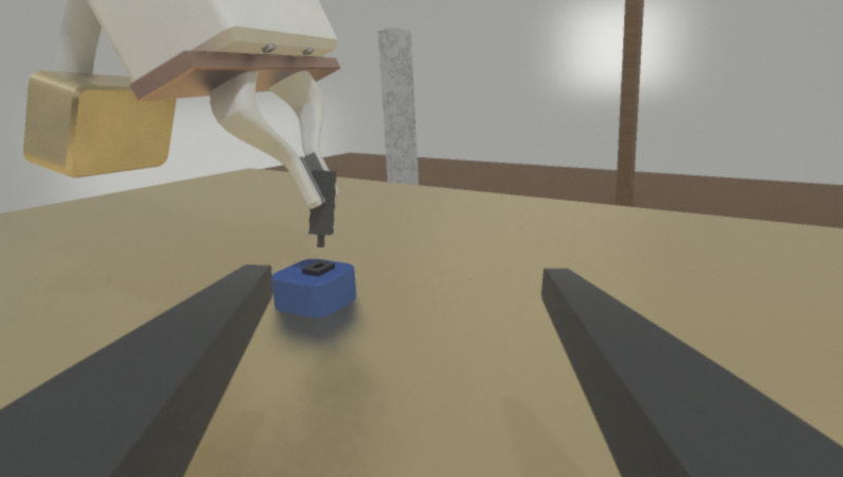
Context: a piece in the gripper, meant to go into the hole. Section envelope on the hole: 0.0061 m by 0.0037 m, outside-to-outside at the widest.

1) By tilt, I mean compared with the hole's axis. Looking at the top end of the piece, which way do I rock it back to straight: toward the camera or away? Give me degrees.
Toward the camera, 8°

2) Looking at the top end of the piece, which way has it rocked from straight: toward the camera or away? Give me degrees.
Away from the camera, 8°

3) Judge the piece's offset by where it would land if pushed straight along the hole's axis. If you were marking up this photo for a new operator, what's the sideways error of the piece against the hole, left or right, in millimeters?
Right, 2 mm

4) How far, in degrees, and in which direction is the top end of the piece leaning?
8° to the right
